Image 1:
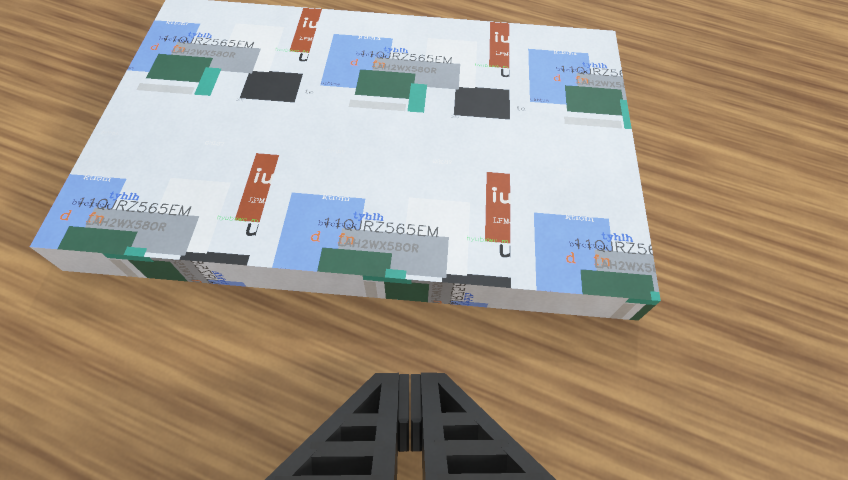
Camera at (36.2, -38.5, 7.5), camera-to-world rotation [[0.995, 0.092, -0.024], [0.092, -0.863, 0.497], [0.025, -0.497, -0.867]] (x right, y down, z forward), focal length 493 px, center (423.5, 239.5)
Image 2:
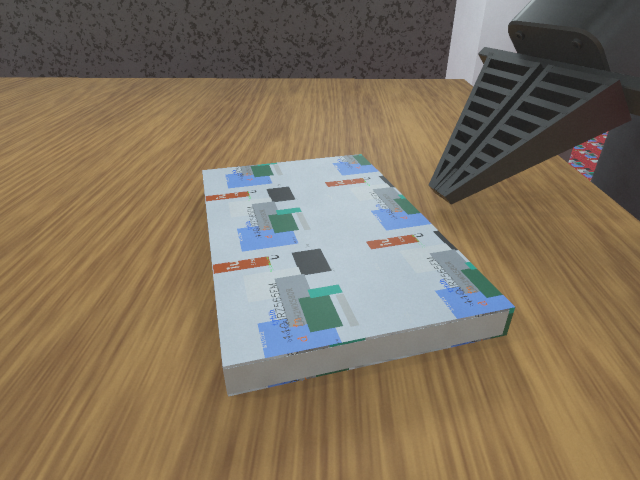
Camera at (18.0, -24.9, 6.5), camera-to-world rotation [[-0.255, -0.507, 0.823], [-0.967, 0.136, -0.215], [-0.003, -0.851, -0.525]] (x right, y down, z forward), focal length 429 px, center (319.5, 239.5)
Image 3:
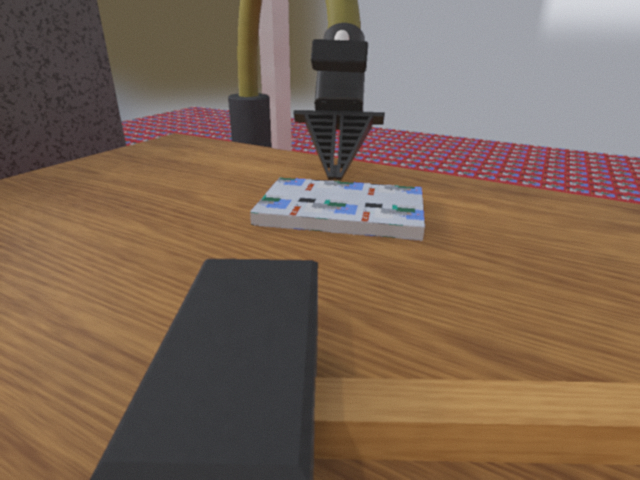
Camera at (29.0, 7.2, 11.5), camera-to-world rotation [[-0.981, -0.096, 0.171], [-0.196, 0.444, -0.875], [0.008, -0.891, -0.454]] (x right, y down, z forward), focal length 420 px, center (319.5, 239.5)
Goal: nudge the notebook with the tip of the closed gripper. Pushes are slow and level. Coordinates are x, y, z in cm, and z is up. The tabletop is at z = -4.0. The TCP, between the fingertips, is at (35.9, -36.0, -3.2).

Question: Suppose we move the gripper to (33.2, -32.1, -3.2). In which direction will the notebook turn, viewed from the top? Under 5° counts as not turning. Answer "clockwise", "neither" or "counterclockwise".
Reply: clockwise

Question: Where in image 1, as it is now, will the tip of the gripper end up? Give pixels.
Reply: (319, 220)

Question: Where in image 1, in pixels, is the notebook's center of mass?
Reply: (370, 136)

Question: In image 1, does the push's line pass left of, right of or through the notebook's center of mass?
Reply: Left of it

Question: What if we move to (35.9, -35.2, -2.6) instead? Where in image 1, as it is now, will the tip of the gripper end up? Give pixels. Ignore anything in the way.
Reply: (413, 343)

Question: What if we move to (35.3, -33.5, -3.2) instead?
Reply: (394, 278)

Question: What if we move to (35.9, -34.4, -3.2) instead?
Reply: (417, 317)
